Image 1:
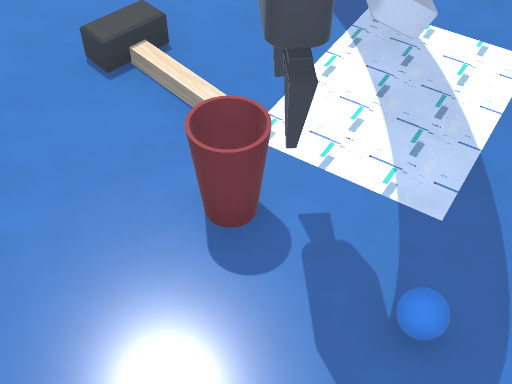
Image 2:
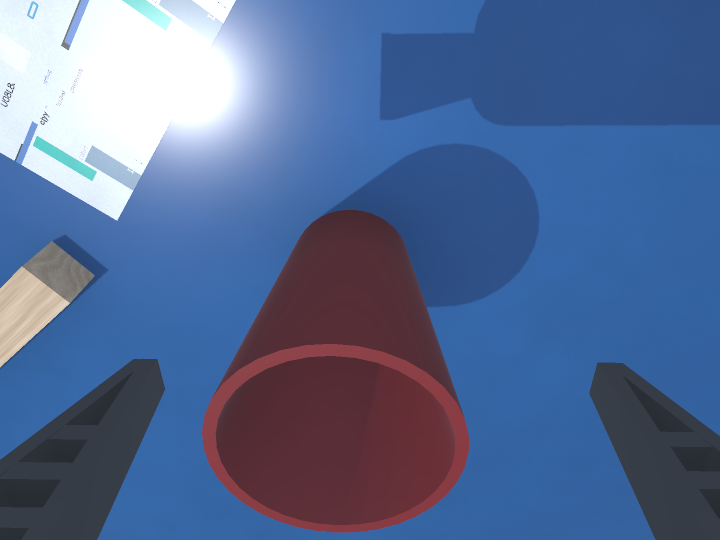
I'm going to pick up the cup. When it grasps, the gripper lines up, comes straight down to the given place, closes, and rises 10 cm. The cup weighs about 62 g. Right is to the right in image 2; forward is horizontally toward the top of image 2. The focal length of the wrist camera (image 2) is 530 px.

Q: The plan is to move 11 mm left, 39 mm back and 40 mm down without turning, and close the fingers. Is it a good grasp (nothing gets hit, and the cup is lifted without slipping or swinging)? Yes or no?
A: Yes

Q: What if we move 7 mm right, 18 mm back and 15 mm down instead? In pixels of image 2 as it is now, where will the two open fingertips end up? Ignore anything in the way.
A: [228, 390] and [581, 394]

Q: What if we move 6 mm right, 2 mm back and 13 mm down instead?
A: [214, 342] and [598, 344]
